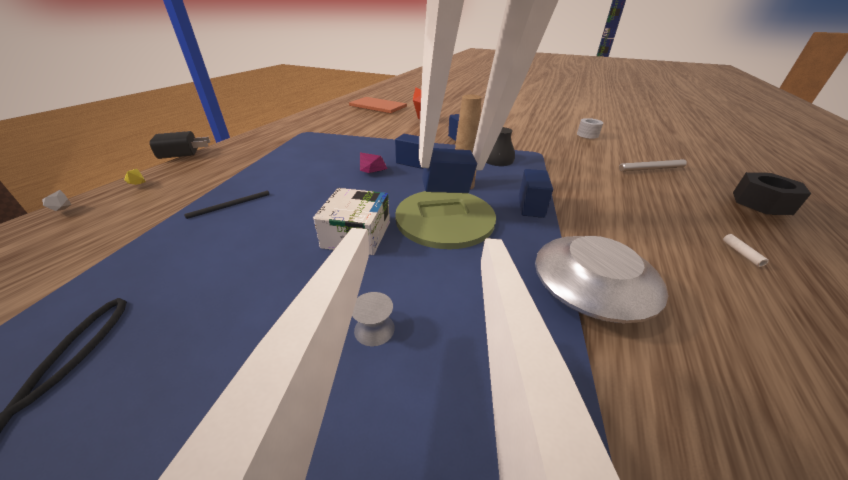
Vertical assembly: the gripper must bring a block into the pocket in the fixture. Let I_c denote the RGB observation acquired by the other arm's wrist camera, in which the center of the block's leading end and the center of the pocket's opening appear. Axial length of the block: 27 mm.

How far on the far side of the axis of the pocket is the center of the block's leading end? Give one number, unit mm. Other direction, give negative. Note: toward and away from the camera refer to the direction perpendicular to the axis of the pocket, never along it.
-1

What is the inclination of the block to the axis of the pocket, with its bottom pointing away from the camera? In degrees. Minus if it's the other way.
6

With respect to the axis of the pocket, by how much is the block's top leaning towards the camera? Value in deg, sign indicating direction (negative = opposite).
6

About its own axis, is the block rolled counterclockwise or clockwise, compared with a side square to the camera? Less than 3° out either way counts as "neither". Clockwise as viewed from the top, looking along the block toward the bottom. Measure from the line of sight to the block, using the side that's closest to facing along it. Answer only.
Counterclockwise

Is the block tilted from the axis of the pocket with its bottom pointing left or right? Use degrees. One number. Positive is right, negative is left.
-8

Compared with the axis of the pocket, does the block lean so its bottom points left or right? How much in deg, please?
Left, 8°
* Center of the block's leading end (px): (445, 186)
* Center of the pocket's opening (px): (443, 207)
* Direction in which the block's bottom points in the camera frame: [-0.14, 0.72, 0.68]
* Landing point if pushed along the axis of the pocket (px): (443, 208)
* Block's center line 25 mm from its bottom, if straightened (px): (447, 154)
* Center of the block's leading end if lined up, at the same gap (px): (444, 185)
